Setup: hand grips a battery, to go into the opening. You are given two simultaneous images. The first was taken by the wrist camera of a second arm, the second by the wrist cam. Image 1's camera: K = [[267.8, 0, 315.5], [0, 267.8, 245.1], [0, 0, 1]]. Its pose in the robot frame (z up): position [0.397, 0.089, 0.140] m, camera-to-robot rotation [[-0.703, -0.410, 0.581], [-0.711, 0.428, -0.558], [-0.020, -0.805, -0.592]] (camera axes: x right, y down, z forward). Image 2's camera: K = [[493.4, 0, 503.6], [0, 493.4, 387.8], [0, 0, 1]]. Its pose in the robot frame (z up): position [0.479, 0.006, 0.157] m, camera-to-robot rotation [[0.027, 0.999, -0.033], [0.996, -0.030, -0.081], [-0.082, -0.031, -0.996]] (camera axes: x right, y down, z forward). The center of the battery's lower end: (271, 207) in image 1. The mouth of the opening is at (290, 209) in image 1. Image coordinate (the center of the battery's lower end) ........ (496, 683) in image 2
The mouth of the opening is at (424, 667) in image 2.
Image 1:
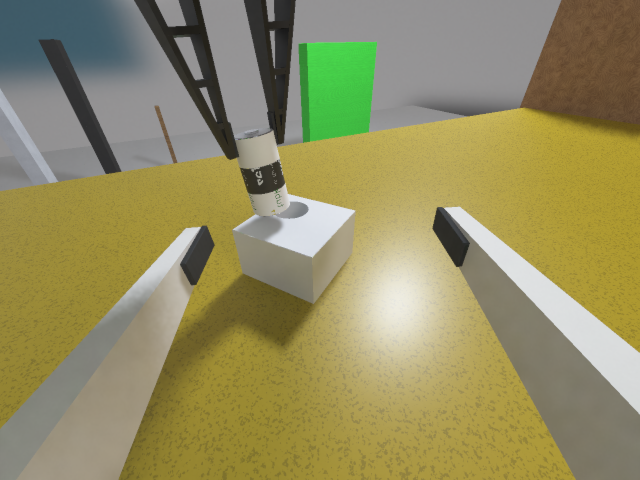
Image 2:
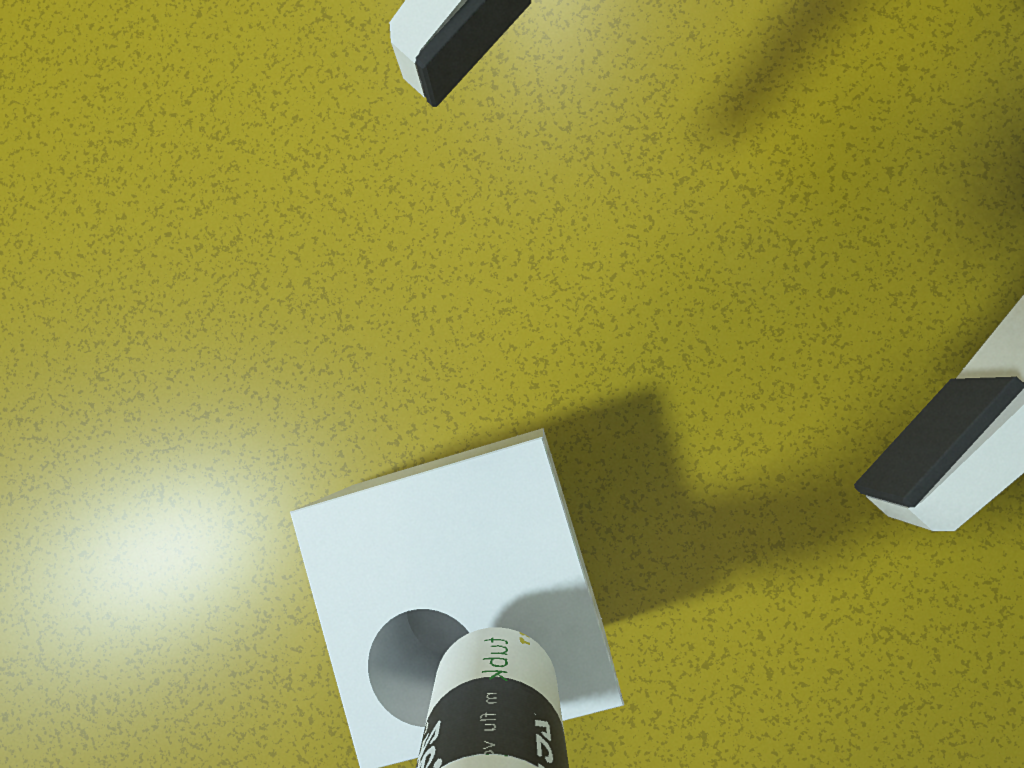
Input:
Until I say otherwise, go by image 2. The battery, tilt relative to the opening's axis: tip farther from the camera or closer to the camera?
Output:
Closer
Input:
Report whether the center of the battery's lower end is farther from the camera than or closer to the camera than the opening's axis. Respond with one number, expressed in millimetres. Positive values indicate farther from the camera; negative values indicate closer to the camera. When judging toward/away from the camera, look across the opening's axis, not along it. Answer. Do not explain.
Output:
-7.6
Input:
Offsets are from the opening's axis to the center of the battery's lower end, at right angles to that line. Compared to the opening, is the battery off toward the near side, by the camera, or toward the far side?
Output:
Toward the near side, 7.6 mm.
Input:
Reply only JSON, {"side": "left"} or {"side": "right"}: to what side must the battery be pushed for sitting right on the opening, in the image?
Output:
{"side": "left"}
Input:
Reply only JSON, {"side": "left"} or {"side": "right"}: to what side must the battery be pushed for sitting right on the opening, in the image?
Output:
{"side": "left"}
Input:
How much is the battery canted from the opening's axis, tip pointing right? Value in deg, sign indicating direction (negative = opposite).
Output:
-6
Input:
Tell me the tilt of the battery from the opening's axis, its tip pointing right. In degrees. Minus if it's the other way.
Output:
-6
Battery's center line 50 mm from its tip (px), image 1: (251, 133)
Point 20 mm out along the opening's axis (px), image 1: (288, 185)
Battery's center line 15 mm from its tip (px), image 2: (494, 739)
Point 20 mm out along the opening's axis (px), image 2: (399, 722)
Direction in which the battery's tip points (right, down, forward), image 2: [0.01, -0.09, 1.00]
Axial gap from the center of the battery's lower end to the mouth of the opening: 9.4 mm
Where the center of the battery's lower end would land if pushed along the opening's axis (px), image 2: (500, 661)
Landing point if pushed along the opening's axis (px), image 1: (273, 219)
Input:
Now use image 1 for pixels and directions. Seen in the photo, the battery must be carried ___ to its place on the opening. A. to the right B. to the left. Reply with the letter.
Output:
A
